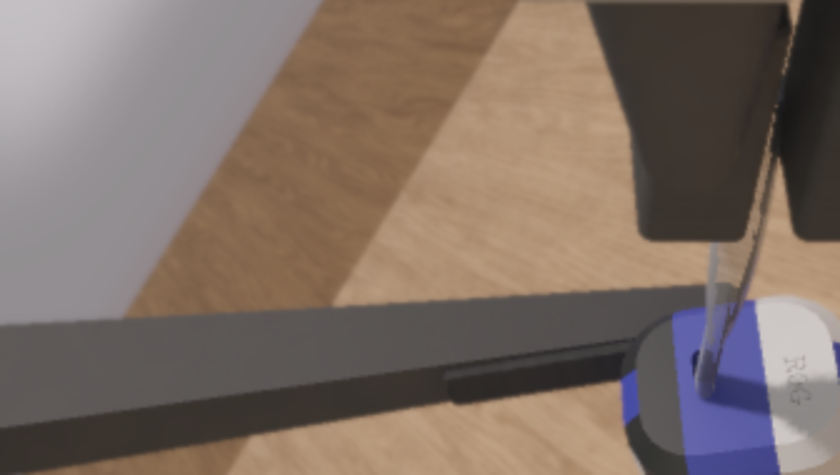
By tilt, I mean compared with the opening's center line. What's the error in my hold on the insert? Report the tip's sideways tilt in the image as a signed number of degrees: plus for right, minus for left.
-15.8°
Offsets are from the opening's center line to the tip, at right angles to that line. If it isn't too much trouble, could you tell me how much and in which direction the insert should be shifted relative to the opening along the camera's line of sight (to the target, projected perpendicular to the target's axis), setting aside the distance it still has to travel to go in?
2.6 mm away from the camera
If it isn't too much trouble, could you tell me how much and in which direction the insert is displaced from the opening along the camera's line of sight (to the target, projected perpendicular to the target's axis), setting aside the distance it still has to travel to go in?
2.6 mm toward the camera
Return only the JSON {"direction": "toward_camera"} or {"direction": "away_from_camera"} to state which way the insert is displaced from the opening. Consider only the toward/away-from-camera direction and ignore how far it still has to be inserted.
{"direction": "toward_camera"}
